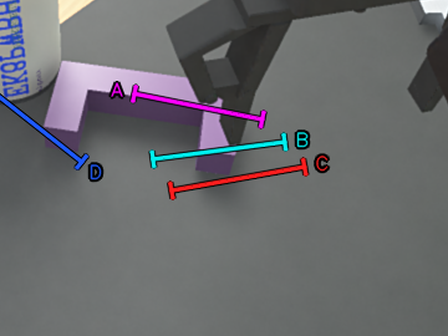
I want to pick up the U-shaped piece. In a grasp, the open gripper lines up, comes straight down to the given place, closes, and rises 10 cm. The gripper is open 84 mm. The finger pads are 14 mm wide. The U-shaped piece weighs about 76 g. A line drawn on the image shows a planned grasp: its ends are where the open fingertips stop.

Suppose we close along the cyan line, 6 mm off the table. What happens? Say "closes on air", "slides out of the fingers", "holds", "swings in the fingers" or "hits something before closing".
holds
